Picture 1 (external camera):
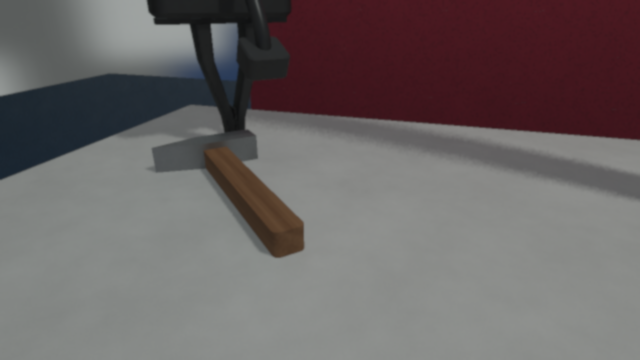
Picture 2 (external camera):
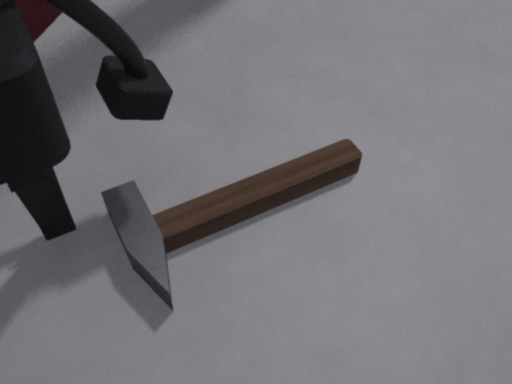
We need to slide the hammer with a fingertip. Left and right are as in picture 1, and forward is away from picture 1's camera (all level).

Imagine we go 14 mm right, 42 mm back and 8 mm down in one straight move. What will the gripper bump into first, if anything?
The hammer
